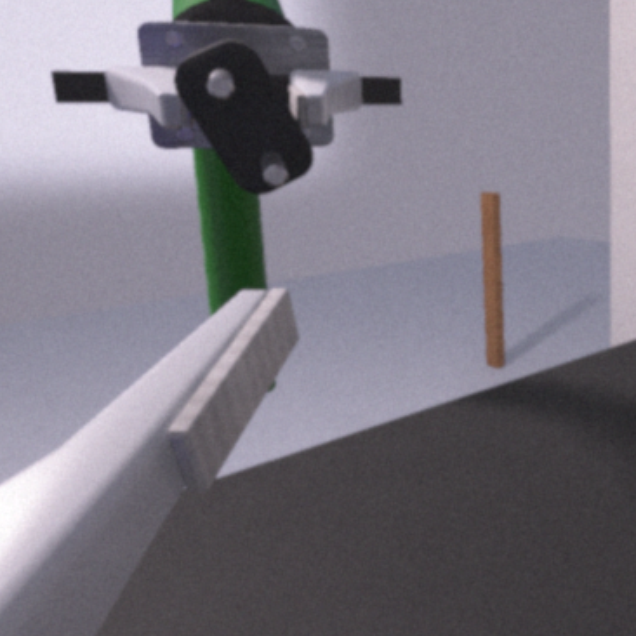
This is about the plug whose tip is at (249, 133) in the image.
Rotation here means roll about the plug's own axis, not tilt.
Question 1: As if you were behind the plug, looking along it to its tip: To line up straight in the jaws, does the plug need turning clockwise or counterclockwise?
Counterclockwise
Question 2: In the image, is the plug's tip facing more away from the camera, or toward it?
Toward
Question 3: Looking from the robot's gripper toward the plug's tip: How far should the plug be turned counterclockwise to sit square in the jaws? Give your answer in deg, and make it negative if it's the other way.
26
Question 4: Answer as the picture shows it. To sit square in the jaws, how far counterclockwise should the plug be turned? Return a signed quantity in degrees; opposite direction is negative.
-26
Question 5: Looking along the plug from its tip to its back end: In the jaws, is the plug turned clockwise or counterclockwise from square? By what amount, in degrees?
Counterclockwise, 26 degrees
